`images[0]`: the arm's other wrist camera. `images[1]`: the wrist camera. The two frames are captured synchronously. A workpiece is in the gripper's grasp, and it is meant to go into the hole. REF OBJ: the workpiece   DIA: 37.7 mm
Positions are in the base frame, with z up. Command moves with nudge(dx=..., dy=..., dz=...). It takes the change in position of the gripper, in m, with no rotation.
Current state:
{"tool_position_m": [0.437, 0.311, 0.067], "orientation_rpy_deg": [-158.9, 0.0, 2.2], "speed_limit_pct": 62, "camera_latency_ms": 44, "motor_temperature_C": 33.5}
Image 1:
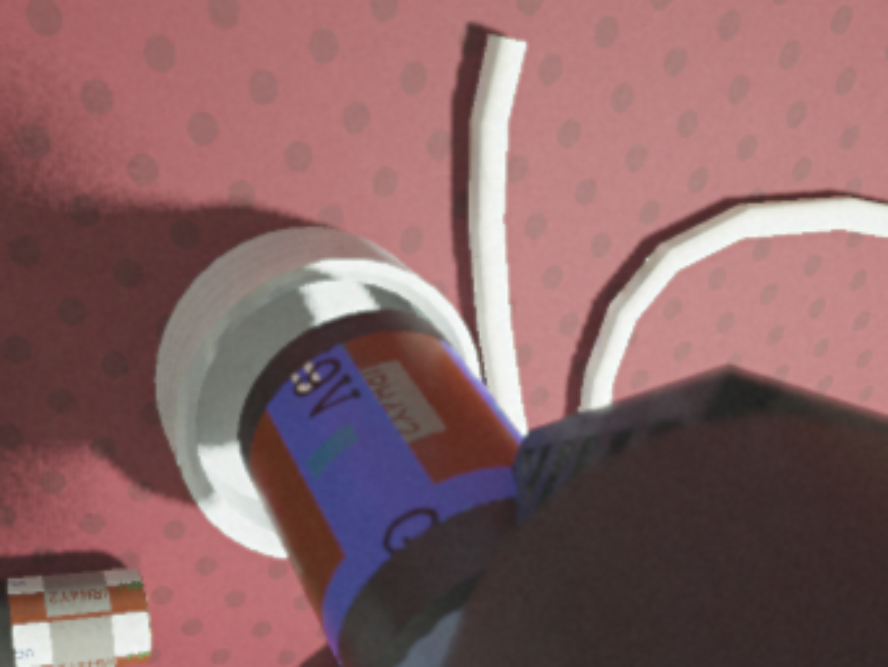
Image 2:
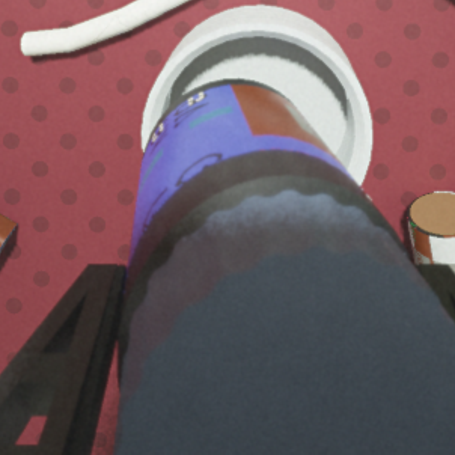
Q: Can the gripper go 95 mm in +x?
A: nudge(dx=0.095, dy=0.000, dz=0.000)
